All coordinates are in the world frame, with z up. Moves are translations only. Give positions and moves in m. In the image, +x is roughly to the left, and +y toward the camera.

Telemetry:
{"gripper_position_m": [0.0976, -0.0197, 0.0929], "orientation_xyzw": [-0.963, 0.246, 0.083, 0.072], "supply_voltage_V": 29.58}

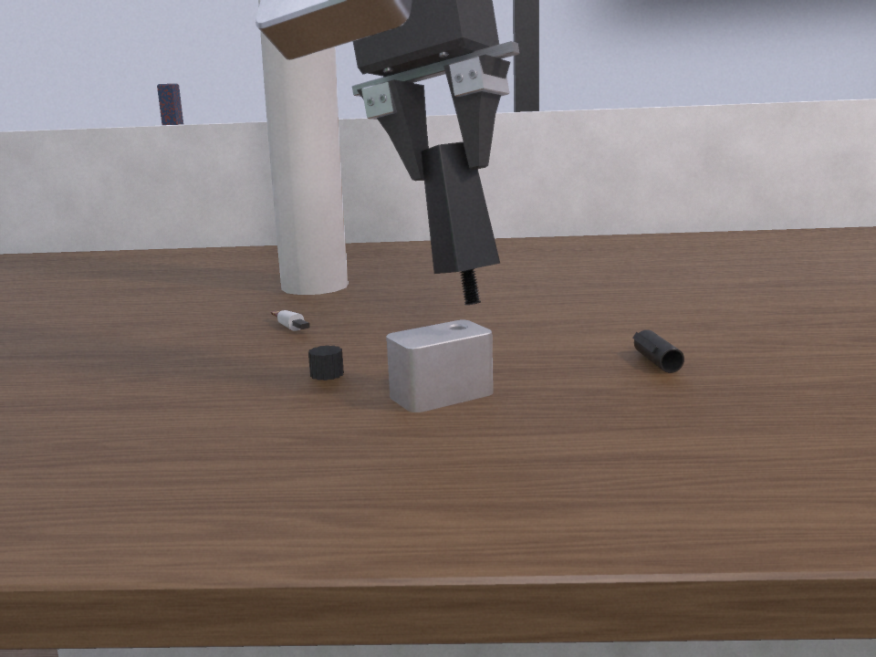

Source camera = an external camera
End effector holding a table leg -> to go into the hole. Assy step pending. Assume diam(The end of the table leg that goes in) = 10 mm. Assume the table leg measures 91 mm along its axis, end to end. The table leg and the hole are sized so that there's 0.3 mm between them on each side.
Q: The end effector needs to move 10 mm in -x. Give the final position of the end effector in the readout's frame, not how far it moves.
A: [0.0876, -0.0197, 0.0929]
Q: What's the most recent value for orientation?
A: [-0.963, 0.246, 0.083, 0.072]
